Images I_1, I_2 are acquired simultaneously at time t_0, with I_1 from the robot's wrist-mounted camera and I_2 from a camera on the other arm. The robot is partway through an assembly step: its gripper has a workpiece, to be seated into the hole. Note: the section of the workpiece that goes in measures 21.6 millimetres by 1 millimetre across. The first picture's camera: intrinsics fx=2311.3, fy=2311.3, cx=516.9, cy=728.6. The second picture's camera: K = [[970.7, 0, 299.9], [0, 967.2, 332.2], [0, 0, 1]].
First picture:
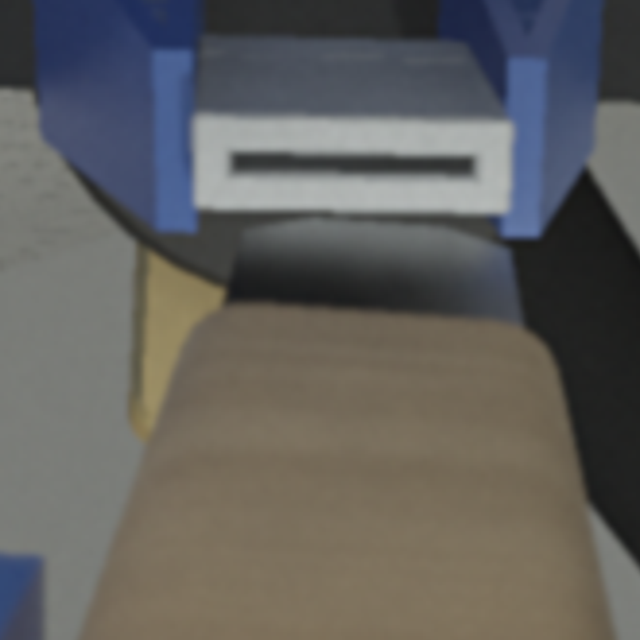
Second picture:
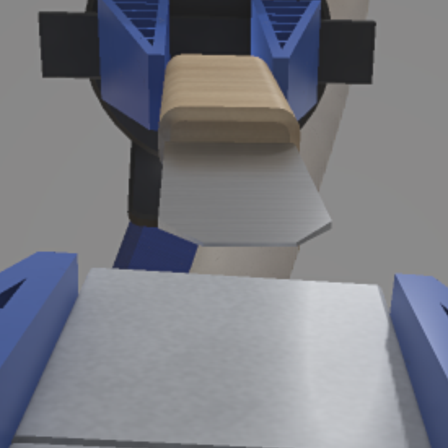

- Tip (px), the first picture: (378,225)
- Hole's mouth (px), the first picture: (354,164)
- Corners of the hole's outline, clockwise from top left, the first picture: (230,152), (476,156), (475,177), (230,172)
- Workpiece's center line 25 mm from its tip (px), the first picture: (374,294)
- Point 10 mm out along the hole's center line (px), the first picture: (359,188)
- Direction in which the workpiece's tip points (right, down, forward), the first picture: [-0.04, -0.41, 0.91]
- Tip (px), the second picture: (249,244)
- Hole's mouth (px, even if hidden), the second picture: (235,314)
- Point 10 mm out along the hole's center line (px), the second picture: (237,278)
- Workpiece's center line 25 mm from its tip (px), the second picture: (238,189)
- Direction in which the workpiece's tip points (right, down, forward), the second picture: [0.11, 0.40, -0.91]
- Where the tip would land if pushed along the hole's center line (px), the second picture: (248,301)
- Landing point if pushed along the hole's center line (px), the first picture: (367,181)
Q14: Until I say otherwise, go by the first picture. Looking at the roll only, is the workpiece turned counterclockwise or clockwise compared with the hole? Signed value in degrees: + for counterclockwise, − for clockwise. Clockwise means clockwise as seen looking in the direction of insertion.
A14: -2
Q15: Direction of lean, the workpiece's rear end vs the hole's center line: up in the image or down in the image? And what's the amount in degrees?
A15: 1° up
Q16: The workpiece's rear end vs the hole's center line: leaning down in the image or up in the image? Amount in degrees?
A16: 1° up
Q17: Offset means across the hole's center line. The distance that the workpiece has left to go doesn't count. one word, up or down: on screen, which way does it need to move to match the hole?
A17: up
